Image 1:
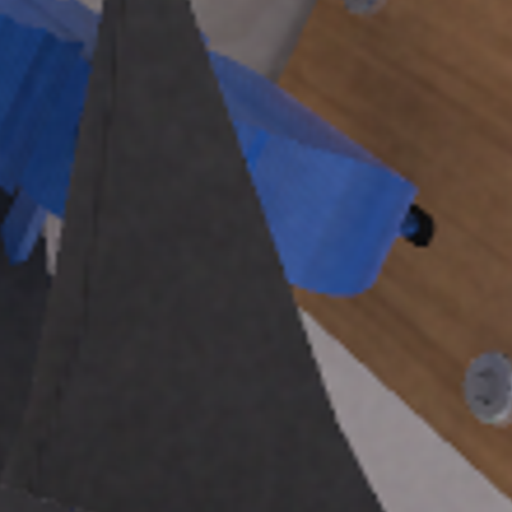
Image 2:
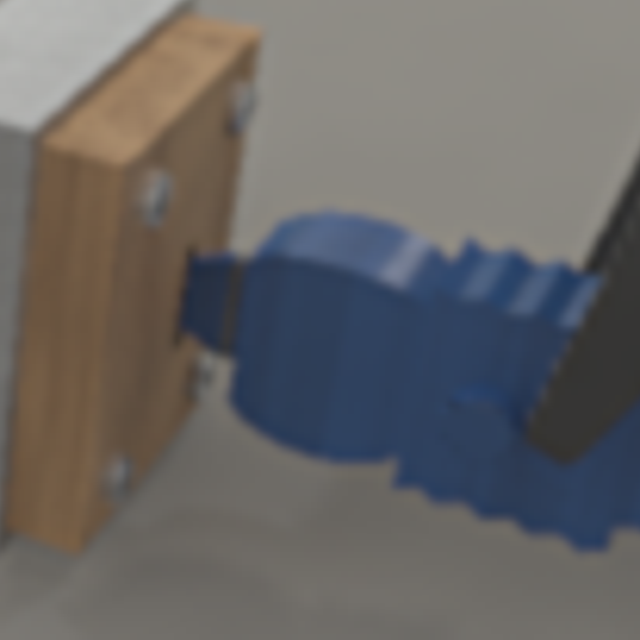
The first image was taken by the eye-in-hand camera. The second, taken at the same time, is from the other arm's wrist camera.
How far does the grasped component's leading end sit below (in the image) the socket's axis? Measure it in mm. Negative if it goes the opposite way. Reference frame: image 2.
-0.2

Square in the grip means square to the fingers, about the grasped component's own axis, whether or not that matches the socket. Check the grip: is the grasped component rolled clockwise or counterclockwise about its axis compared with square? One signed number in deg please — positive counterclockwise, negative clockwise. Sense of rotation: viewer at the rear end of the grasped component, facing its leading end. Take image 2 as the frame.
+22

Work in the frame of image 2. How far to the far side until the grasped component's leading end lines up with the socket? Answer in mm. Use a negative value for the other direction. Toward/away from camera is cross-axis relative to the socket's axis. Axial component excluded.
0.0
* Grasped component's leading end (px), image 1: (385, 205)
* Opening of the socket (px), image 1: (386, 203)
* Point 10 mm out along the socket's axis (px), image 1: (297, 172)
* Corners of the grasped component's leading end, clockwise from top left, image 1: (361, 175), (419, 219), (411, 237), (353, 192)
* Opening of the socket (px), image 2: (185, 295)
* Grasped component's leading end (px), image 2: (188, 293)
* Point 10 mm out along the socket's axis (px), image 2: (295, 328)
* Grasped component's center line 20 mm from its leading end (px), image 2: (415, 360)
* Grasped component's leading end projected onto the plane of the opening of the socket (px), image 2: (186, 293)
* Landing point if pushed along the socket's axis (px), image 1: (386, 206)
